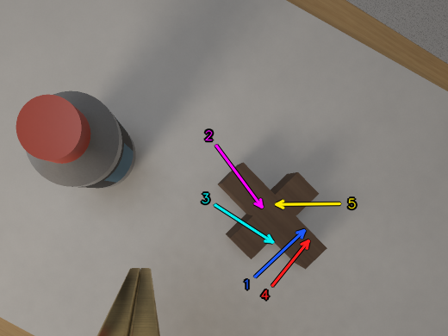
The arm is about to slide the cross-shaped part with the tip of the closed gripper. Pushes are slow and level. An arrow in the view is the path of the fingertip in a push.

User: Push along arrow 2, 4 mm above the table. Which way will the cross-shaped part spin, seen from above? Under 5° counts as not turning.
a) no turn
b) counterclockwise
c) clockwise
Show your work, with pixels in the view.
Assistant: The push goes from [216, 145] to [261, 207].
In the view, it goes mostly down.
The center of mass is at [269, 214].
The push's line passes through the center of mass.
Pushing down, through the center of mass, slides it with almost no turn.
Answer: a
